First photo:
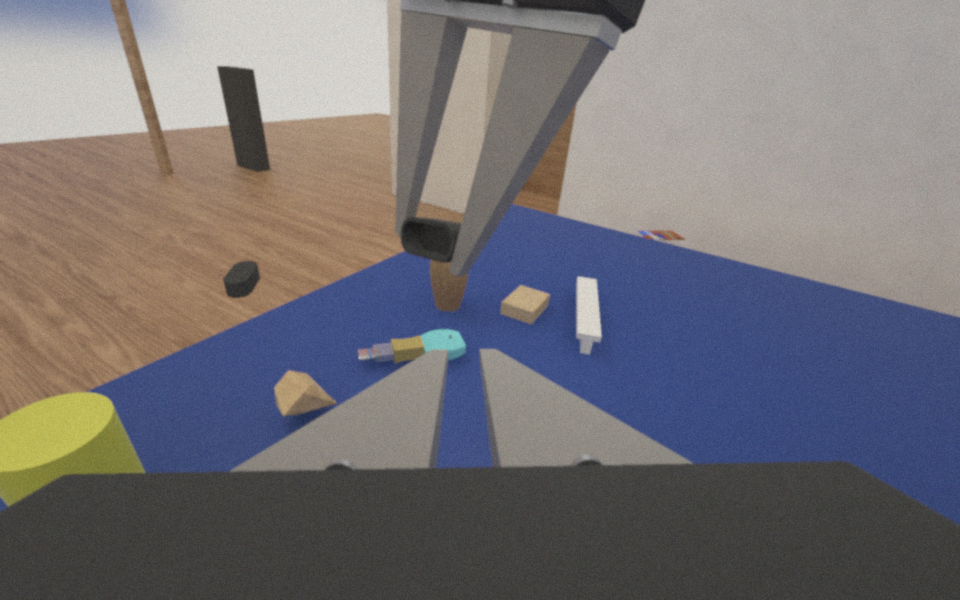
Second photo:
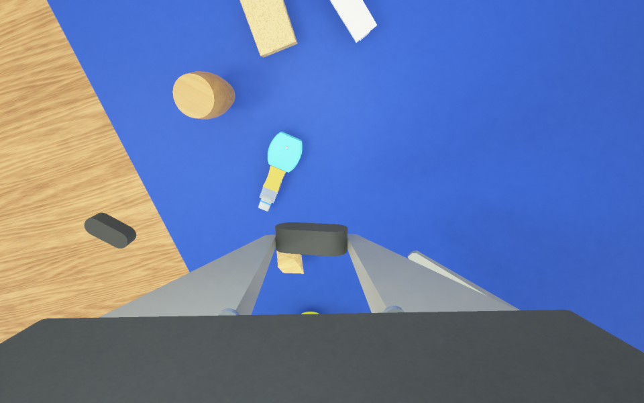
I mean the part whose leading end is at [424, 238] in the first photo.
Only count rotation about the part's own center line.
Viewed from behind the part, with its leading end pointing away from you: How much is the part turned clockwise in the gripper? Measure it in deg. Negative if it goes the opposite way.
+15

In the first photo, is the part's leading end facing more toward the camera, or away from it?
toward

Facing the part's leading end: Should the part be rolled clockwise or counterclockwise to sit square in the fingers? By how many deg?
15° clockwise

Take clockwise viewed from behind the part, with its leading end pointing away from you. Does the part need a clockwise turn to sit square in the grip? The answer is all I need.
no

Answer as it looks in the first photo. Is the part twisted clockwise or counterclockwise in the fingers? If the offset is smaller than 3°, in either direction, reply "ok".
counterclockwise
